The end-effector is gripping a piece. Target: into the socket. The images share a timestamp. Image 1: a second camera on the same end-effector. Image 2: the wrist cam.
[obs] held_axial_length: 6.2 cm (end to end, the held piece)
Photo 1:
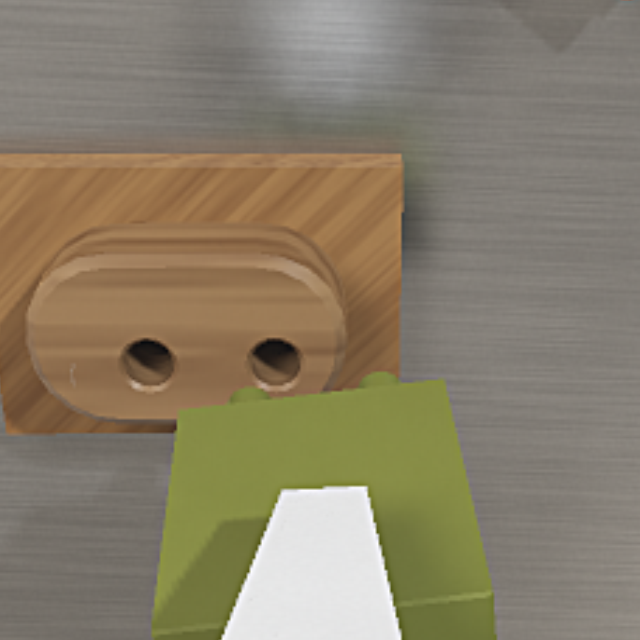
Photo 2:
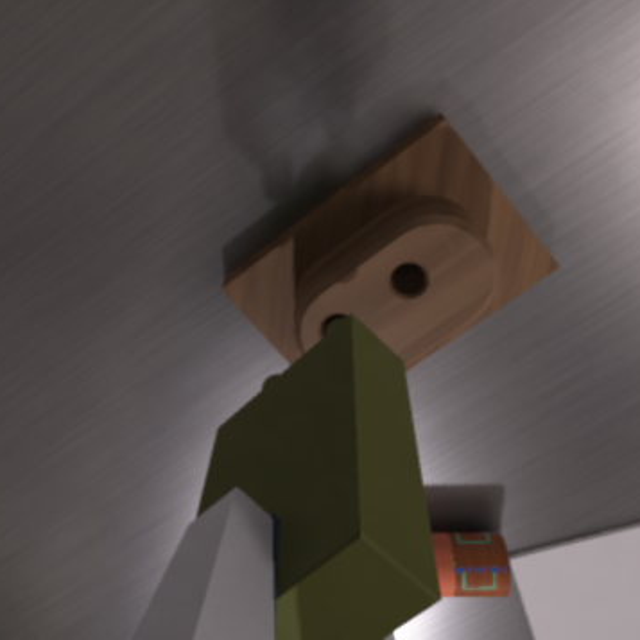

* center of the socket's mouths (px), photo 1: (212, 365)
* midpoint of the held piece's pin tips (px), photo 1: (315, 398)
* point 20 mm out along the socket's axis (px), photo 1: (200, 430)
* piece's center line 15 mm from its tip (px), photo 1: (318, 449)
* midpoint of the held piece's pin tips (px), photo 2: (310, 359)
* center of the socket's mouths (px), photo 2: (372, 305)
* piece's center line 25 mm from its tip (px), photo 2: (305, 442)
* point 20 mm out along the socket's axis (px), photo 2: (381, 356)
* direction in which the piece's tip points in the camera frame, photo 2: [0.06, -0.32, 0.95]
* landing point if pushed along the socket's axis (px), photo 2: (310, 340)
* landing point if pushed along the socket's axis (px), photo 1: (316, 375)
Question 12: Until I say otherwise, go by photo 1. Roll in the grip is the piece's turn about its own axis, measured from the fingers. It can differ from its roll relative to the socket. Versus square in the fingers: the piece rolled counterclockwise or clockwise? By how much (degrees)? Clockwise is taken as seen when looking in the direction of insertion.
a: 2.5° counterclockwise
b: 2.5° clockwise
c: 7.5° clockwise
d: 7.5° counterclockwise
a
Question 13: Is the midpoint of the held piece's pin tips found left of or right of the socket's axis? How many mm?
14.9 mm right
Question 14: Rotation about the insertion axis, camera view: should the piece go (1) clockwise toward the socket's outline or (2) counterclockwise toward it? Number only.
1
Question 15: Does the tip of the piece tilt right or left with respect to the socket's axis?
left
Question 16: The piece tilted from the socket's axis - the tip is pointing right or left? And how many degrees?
2.3° left
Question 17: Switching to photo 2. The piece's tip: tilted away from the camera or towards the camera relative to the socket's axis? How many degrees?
1.3° towards
